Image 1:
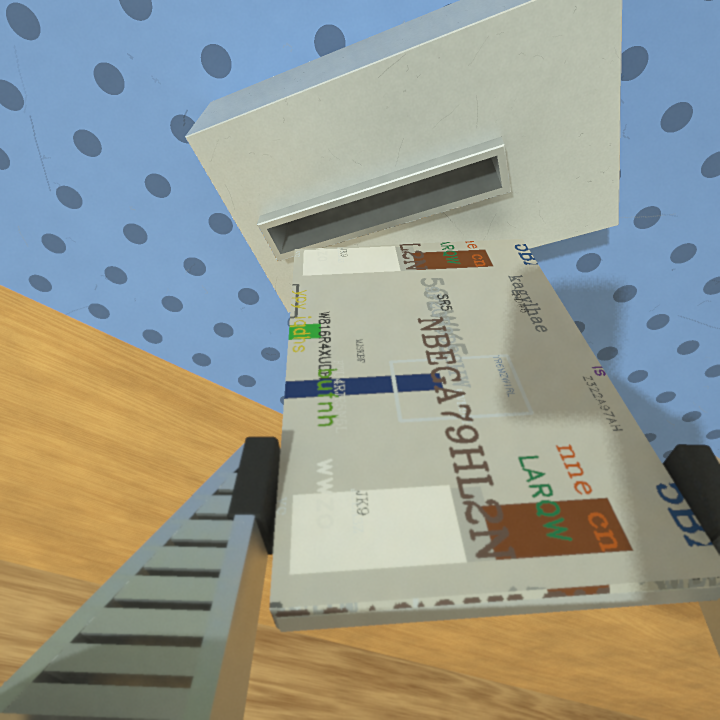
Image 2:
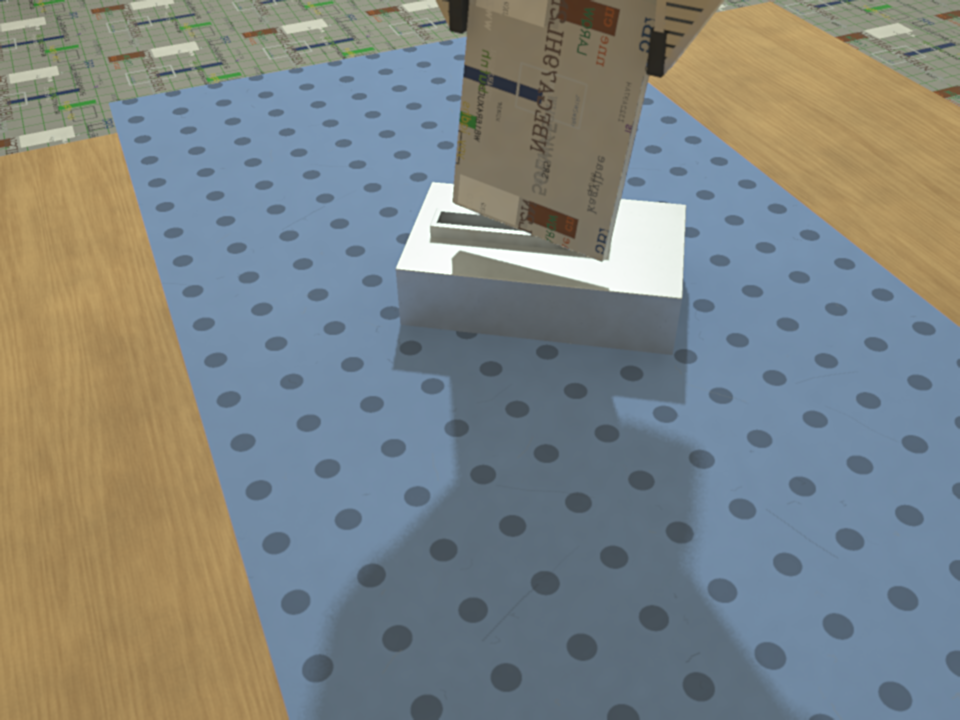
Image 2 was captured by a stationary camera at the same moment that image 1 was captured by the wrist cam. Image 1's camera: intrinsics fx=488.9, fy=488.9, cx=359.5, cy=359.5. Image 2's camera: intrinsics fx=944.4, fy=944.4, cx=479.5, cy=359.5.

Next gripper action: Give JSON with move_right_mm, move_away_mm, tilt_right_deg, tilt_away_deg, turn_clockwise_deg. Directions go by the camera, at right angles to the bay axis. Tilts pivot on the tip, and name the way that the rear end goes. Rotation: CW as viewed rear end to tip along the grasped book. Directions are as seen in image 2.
{"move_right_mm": -3.5, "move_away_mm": 14.7, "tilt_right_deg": -6, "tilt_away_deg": 0, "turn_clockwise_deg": -19}
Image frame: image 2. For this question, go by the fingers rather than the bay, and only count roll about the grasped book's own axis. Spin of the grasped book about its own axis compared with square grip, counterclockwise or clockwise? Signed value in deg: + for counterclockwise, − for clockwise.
0
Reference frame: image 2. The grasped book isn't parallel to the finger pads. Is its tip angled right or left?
left
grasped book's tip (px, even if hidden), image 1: (408, 252)
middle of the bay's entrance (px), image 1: (379, 209)
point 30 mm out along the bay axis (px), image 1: (379, 260)
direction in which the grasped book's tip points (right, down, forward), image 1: [-0.06, -0.67, 0.74]
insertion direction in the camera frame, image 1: [0.03, -0.71, 0.71]
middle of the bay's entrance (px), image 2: (520, 224)
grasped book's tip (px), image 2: (528, 229)
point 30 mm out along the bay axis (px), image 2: (521, 167)
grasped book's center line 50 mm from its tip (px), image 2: (544, 127)
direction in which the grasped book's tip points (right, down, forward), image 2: [-0.09, 0.74, 0.67]
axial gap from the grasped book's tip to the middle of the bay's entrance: 7 mm
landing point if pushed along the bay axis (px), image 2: (527, 243)
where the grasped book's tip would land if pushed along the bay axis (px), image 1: (407, 240)
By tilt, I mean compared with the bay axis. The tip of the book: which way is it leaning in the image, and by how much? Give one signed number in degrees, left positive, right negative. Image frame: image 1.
6°
